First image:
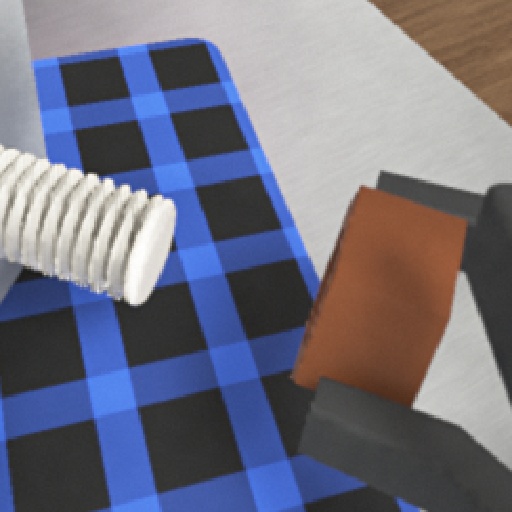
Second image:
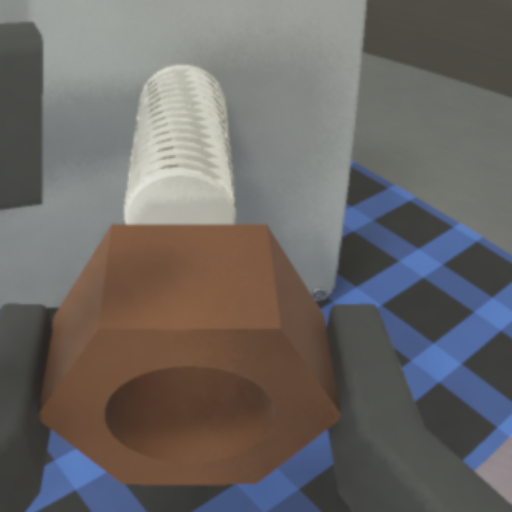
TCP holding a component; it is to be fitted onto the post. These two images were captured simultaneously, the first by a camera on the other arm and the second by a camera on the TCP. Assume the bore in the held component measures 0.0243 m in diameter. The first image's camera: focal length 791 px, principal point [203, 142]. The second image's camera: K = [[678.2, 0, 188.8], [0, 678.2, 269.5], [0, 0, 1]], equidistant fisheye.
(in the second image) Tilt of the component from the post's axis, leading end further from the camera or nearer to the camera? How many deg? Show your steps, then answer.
If it were straight, the component would be seen about 43° from end-on
It's seen about 47° from end-on
Its rear end leans 47 - 43 = 4° further from the camera, so its leading end points nearer to the camera
Answer: Nearer, 4°
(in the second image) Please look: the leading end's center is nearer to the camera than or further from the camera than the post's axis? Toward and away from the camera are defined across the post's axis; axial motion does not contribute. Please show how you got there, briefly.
The second image: leading end at [189, 315], post at [180, 220]
The first image: leading end at [323, 284], post at [156, 253]
Let g be the gap along the axis, d the offset away from the second image's camera, and s the offset to the right in the second image
s ≈ 1.8 mm
In the second image it looks 15.4 mm out along the axis: 0.58 g + 0.82 d - 0.01 s = 15.4
In the first image it looks 33.2 mm out along the axis: 0.98 g + 0.18 d + 0.12 s = 33.2
Solving: g = 34.7 mm, d = -5.8 mm
Answer: Nearer
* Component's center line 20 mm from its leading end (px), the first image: [422, 321]
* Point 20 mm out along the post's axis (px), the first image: [246, 284]
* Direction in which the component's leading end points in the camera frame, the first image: [-0.93, -0.33, 0.16]
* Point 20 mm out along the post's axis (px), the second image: [179, 282]
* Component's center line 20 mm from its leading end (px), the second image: [189, 417]
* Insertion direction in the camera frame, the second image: [0.00, -0.64, 0.77]
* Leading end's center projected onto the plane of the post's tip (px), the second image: [189, 196]
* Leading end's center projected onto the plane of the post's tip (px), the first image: [160, 230]
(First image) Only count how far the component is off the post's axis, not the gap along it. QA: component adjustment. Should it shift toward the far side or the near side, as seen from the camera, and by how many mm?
Far side, 3.7 mm
